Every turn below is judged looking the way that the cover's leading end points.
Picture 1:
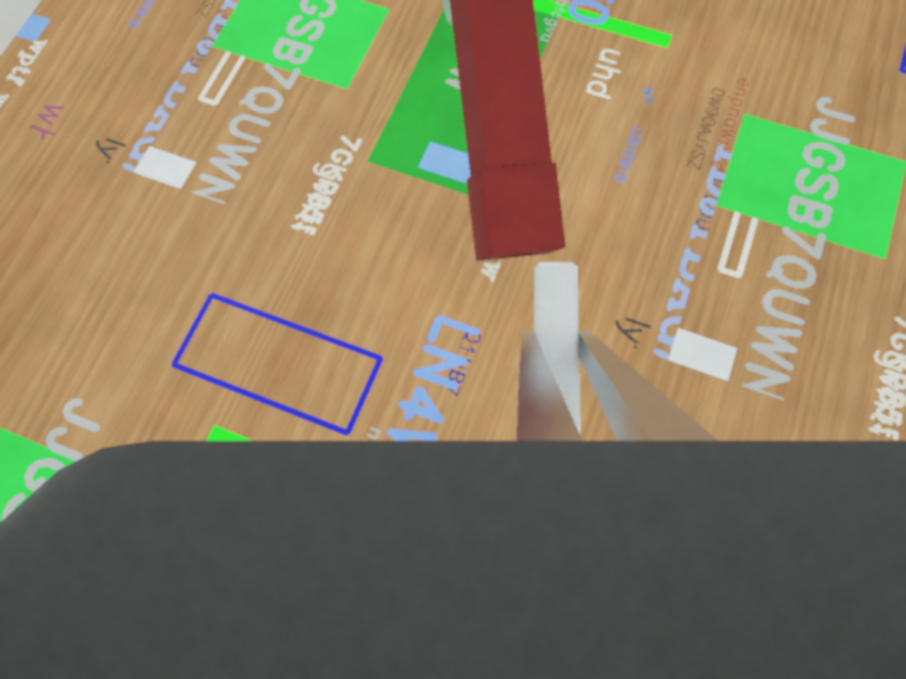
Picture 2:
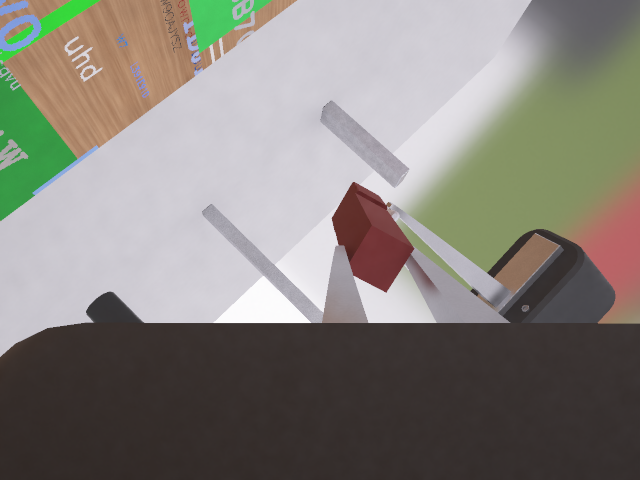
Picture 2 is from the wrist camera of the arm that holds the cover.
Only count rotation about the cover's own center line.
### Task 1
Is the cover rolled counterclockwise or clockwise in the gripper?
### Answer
clockwise

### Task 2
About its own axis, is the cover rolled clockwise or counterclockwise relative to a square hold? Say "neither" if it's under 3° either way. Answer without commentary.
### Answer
clockwise

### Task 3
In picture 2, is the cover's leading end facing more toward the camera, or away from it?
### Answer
away
